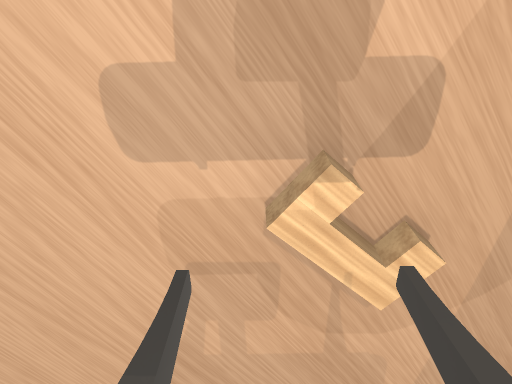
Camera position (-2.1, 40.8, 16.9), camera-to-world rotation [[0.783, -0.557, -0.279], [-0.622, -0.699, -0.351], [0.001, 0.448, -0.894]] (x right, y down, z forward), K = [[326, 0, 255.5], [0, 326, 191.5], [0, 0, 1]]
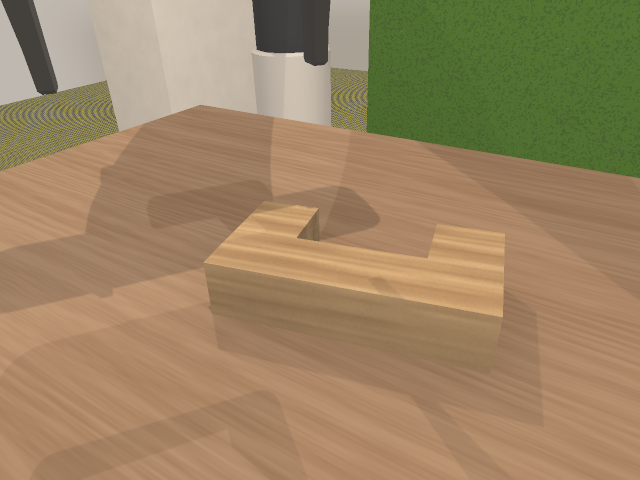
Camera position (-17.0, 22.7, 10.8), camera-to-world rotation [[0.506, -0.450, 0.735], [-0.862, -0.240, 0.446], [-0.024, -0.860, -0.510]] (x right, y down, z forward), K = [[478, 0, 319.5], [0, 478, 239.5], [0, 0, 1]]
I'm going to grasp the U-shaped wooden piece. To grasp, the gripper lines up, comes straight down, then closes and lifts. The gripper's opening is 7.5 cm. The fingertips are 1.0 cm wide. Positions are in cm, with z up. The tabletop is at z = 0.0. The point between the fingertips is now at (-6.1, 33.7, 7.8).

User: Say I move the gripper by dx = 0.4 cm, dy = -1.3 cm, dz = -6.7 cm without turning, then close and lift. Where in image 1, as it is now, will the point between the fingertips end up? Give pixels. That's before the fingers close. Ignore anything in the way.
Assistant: (300, 205)

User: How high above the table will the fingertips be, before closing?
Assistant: 1.1 cm

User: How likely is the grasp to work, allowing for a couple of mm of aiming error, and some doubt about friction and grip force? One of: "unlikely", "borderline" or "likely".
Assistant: likely
